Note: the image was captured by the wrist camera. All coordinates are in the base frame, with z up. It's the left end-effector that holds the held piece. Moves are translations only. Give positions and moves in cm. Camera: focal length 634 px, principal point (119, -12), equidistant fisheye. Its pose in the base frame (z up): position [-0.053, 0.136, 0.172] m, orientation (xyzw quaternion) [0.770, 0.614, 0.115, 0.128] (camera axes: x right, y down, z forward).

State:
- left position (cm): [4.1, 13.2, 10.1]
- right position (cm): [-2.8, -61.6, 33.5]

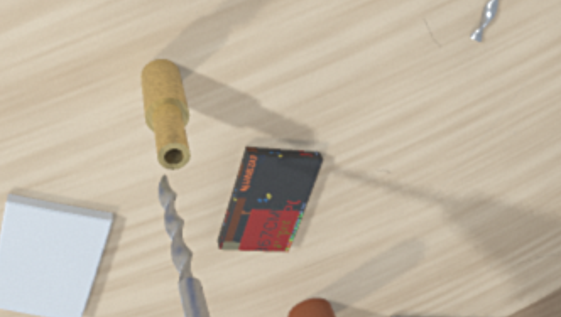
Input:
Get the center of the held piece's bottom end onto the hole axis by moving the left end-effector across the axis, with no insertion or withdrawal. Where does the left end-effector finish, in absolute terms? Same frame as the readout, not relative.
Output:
[3.4, 13.6, 10.1]
